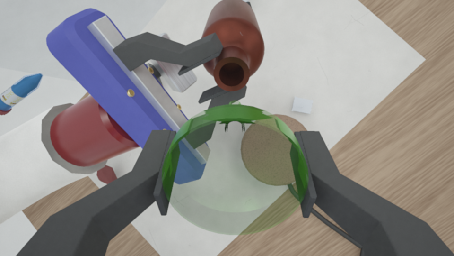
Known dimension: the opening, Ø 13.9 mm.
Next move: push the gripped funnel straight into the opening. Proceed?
No. Tilt the gripped funnel's tail end 7° further from the camera, pivoting on its tip. Shift the gripped funnel 2 mm to the left and 12 mm nearer to the camera. Then guide it straight in.

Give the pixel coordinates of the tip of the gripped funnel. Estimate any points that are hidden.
(234, 106)

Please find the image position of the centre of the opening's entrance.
(231, 74)

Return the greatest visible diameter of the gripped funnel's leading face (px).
14 px

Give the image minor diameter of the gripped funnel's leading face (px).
13 px

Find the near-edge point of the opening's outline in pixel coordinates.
(231, 62)

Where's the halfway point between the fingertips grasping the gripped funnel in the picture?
(234, 141)

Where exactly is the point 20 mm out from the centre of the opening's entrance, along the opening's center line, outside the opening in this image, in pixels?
(231, 91)

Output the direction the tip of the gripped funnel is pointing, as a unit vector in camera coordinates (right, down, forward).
[0.03, -0.46, 0.89]

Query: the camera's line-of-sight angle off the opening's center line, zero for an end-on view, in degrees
23°

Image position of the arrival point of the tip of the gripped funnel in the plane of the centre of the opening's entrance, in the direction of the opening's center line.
(234, 94)

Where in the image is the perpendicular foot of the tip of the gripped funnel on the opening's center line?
(231, 85)
